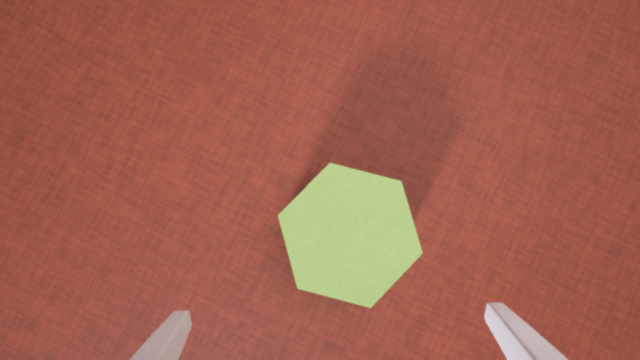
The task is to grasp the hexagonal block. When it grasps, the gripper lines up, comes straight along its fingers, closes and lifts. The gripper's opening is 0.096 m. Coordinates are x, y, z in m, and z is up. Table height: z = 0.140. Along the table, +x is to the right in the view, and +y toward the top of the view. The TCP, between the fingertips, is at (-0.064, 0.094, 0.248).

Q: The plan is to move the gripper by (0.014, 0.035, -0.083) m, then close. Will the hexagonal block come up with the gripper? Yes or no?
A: Yes
